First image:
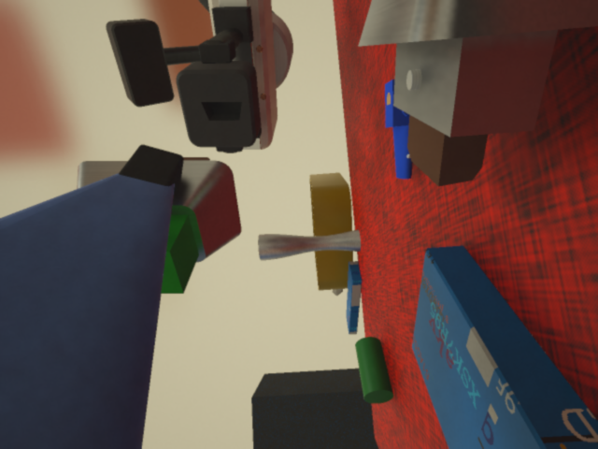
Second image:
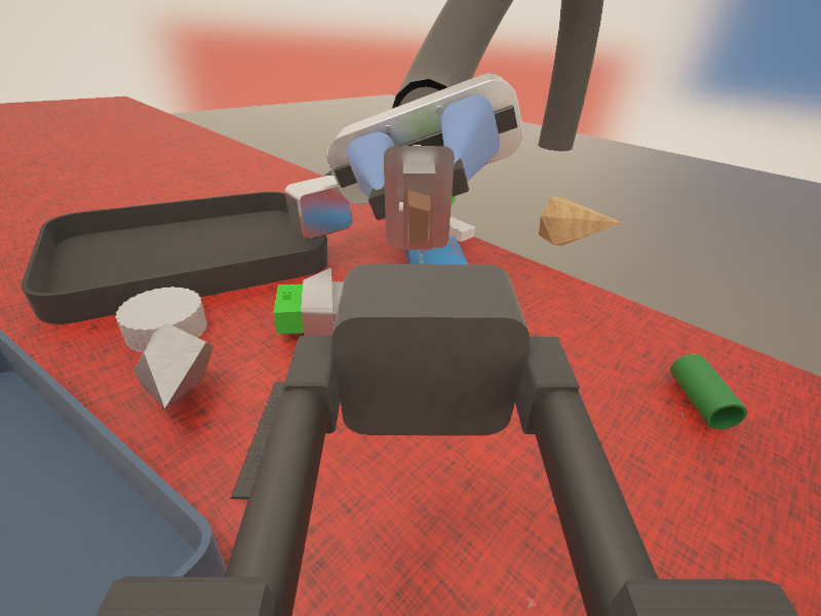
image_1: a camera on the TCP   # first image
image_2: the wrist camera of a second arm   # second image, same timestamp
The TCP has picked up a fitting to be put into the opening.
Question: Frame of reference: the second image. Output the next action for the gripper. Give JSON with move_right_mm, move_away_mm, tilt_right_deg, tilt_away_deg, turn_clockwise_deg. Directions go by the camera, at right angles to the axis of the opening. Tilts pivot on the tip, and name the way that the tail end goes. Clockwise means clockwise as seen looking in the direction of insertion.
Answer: {"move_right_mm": 0.0, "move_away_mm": -0.2, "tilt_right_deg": -1, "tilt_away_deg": 0, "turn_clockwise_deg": 0}
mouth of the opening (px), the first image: (222,111)
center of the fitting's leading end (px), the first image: (187,166)
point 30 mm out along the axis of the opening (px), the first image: (209,131)
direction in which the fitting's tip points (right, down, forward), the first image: [0.03, -0.60, 0.80]
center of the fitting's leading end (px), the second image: (418,226)
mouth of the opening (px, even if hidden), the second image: (423,330)
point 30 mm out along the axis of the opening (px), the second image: (421,273)
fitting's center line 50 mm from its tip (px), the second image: (417,181)
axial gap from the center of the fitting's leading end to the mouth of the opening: 66.4 mm
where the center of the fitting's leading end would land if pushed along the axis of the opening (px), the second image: (423,331)
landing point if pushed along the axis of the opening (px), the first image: (223,111)
